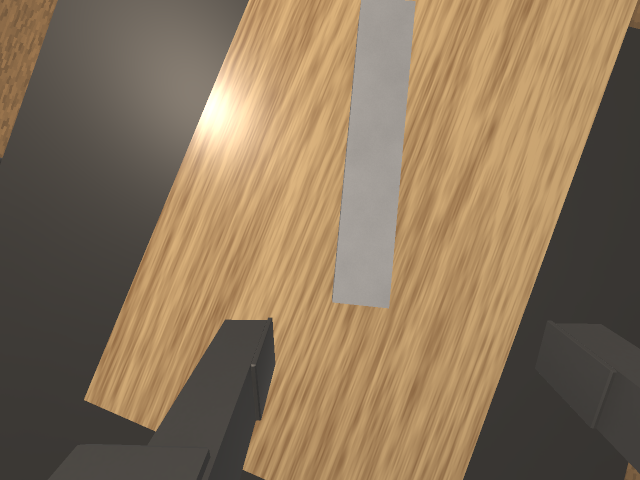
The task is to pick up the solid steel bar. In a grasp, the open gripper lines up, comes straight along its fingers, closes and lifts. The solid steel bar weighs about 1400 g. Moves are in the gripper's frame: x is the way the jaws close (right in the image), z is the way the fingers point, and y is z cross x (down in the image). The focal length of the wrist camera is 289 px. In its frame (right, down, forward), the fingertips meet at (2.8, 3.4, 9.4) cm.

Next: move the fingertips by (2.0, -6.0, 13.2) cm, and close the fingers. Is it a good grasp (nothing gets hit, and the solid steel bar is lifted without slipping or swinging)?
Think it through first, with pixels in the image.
Open fingertips: (331, 150) and (455, 149)
Their height above the table: 1.3 cm
Way in: clear.
The fingers overlap it by 1.5 cm from their tips.
Width at the pads: 3.6 cm
Once gripped, the pads press on it head-on.
Weight: about 1400 g
Center of mass: (372, 154)
The pads can hold that.
Answer: Yes.
